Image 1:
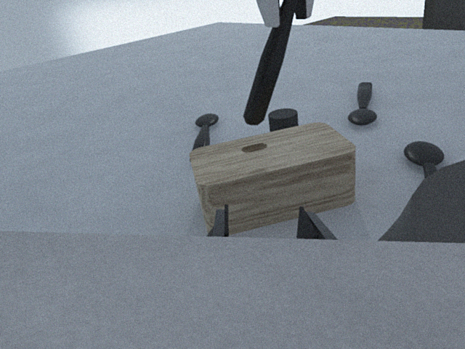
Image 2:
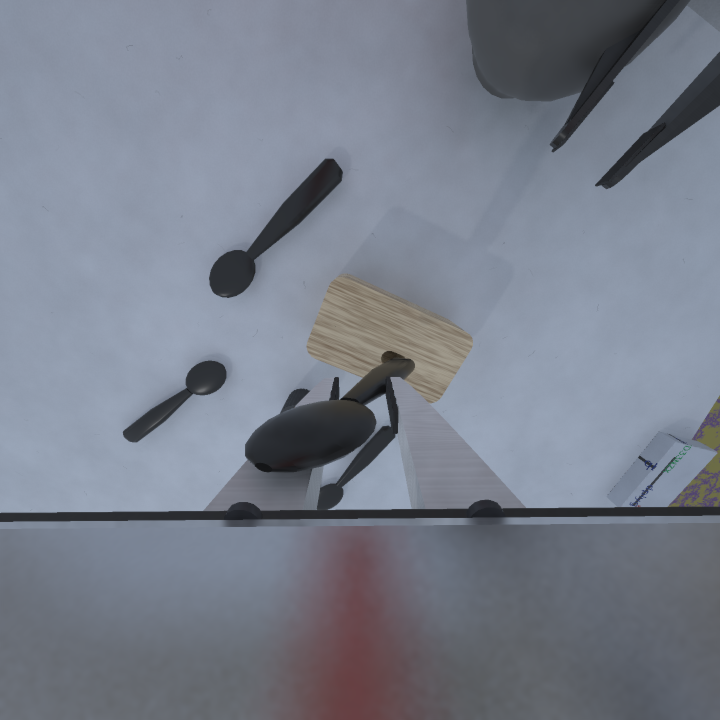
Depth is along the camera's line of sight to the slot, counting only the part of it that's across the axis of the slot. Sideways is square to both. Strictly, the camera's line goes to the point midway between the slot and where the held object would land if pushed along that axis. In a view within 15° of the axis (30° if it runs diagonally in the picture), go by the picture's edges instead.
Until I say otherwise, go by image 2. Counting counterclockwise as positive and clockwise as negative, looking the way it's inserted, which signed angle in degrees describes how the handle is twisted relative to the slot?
24.6°
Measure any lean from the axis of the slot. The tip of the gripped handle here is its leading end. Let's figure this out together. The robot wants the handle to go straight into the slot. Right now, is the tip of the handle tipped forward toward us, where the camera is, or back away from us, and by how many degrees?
Back away from us, 19.3 degrees.
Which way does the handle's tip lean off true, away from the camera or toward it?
Away
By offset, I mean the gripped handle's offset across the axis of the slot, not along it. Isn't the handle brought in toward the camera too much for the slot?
Yes
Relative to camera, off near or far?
Near
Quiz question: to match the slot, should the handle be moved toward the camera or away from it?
Away from it
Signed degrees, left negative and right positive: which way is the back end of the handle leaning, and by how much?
-14.6°
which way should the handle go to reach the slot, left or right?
left
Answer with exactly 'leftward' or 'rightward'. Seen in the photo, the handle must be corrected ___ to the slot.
leftward
